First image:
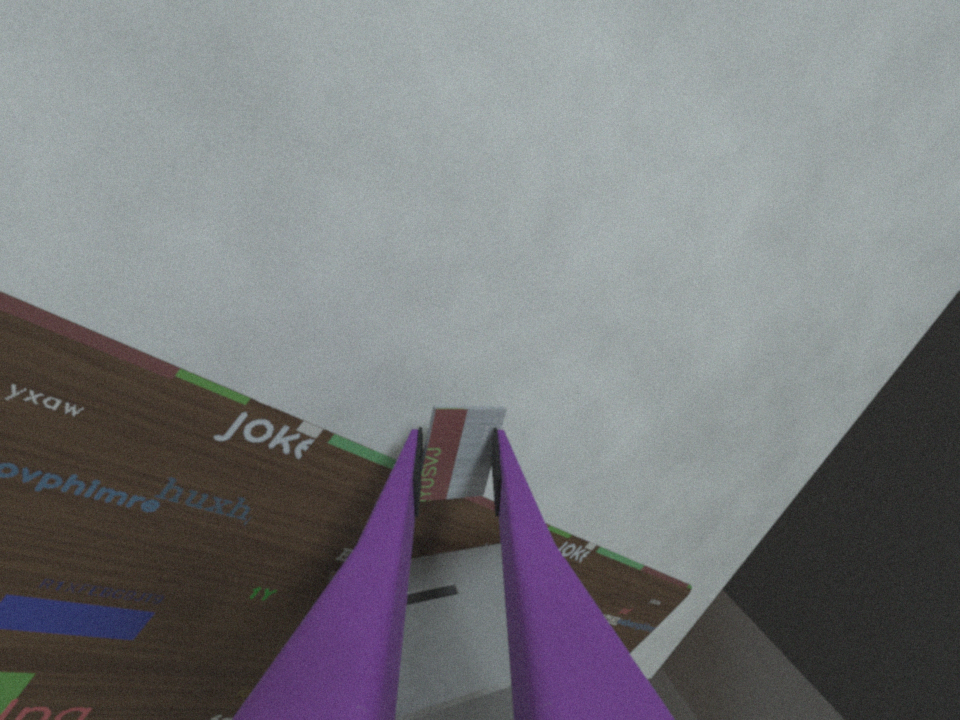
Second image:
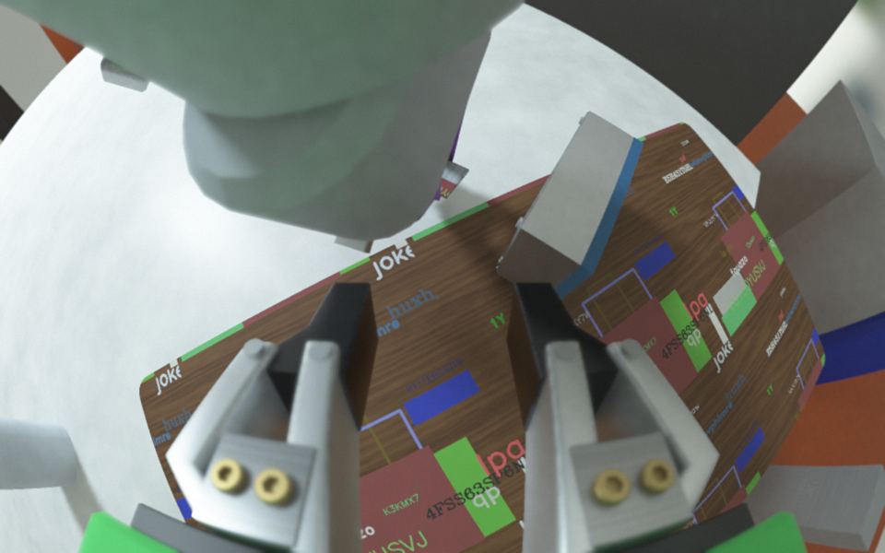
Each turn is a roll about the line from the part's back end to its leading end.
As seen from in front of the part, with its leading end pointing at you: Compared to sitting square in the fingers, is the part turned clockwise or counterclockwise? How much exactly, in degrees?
24.2 degrees clockwise
